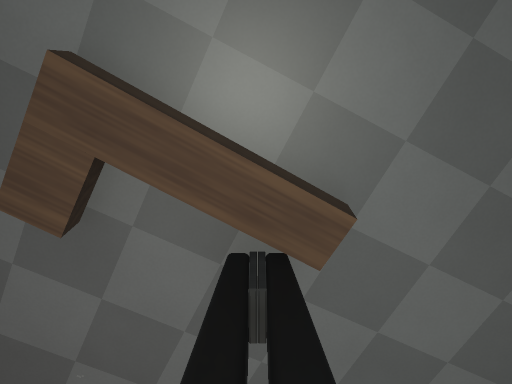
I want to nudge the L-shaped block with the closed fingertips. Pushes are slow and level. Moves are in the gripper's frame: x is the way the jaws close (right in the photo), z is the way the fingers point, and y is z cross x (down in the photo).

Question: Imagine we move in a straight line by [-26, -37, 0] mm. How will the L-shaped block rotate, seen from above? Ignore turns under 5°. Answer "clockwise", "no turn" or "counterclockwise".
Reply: counterclockwise

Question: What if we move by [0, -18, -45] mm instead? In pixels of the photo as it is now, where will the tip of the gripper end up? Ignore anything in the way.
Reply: [257, 330]

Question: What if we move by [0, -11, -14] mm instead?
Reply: [257, 269]
